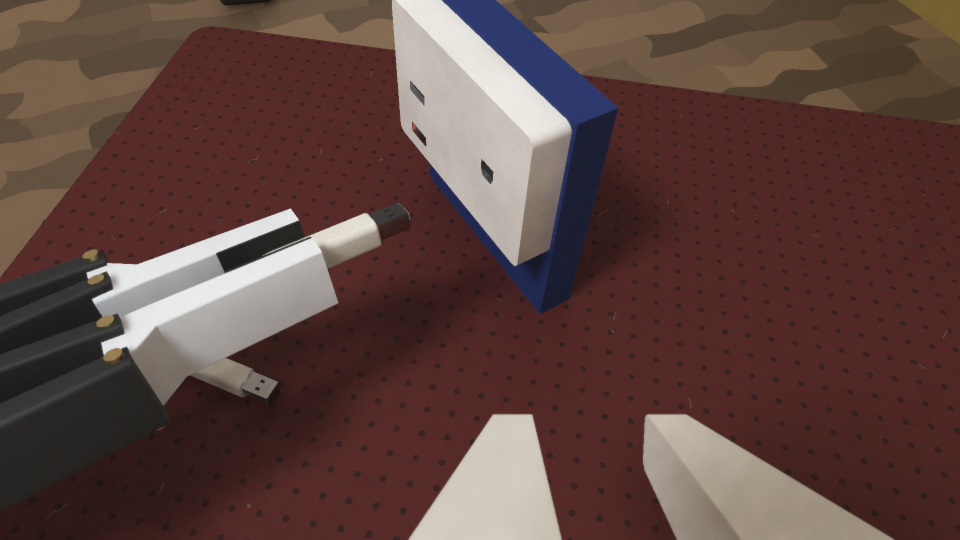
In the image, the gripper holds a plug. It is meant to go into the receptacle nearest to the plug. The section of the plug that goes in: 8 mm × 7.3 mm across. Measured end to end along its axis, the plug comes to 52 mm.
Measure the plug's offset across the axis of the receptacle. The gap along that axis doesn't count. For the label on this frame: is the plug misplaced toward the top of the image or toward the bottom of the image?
Bottom

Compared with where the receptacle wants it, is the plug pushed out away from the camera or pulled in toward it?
Pulled in
